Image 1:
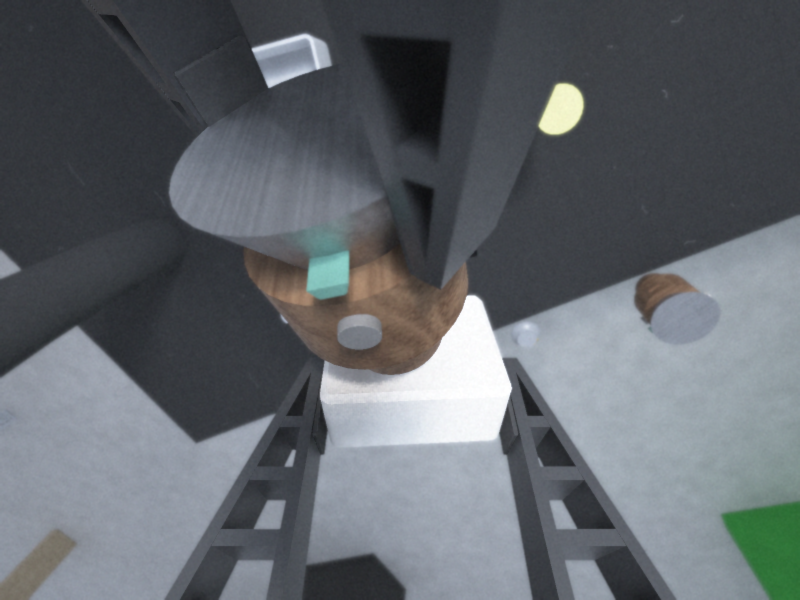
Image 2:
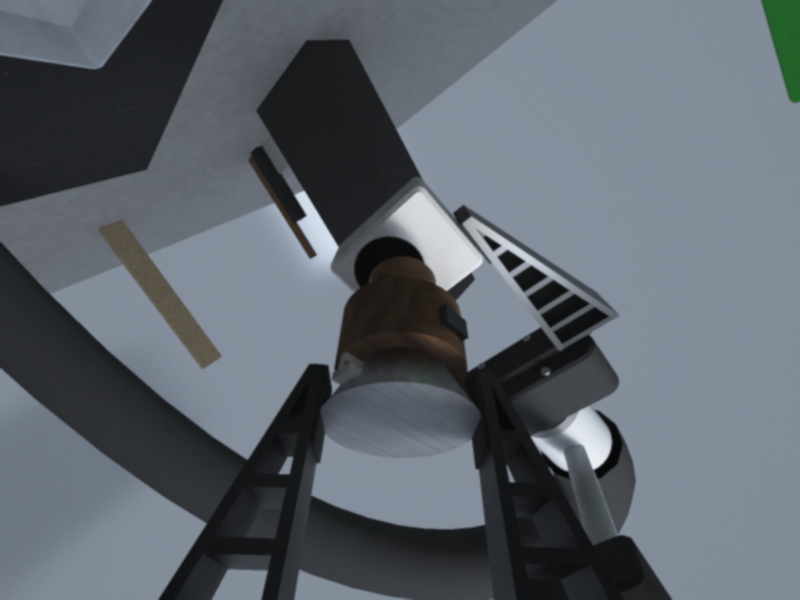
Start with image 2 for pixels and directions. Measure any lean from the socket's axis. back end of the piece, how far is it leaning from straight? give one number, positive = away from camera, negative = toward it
+18.3°
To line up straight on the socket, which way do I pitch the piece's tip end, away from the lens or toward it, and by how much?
Away from the lens, 18.3°
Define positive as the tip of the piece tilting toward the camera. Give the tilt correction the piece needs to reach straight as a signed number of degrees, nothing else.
-18.3
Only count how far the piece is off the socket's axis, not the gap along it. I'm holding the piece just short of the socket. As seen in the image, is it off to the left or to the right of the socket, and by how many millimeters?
To the right, 6.0 mm
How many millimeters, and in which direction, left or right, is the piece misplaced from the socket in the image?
6.0 mm, right
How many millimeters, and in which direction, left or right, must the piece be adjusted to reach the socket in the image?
6.0 mm, left
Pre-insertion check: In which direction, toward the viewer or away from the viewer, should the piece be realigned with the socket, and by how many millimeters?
Toward the viewer, 2.5 mm
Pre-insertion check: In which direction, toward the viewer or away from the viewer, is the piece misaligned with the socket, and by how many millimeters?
Away from the viewer, 2.5 mm
